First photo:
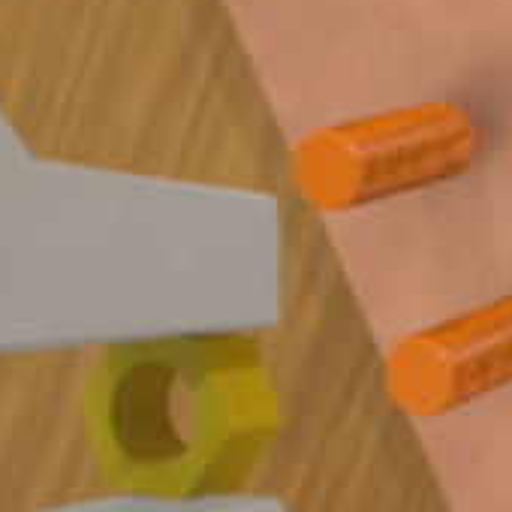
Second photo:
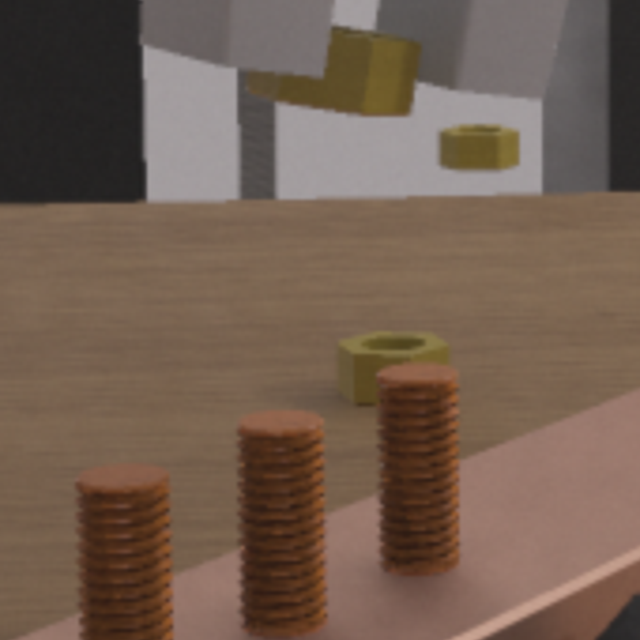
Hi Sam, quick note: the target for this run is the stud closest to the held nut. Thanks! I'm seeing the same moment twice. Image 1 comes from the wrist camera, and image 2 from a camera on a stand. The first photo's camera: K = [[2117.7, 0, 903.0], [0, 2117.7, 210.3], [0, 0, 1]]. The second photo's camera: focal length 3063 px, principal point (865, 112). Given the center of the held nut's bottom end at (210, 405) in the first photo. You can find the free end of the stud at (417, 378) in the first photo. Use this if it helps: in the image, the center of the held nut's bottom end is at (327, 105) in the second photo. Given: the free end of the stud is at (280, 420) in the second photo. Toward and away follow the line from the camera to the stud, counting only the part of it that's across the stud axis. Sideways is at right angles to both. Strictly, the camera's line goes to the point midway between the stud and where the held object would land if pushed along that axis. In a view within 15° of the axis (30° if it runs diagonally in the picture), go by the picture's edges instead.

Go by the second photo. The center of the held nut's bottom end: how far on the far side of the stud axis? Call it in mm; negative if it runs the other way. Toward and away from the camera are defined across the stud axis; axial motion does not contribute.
+2
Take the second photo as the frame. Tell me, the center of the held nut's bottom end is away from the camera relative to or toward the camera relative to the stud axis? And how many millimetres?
away, 2 mm
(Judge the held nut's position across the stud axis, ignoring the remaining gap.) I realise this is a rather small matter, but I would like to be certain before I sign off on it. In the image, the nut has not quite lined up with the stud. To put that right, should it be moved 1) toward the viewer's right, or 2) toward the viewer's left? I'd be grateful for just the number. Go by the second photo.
2
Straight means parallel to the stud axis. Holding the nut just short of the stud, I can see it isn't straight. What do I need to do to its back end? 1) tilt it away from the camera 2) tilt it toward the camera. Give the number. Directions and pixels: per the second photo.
2
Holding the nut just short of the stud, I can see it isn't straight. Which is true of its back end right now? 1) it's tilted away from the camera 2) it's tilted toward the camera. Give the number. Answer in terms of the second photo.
1
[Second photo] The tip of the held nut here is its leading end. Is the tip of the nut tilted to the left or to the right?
The tip is tilted to the left.
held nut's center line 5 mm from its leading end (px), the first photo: (153, 413)
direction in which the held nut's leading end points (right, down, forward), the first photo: [0.36, -0.01, 0.93]
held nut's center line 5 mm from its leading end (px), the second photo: (339, 31)
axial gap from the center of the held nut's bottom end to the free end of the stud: 21 mm
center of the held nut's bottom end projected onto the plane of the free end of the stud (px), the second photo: (332, 411)
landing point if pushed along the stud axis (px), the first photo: (414, 324)
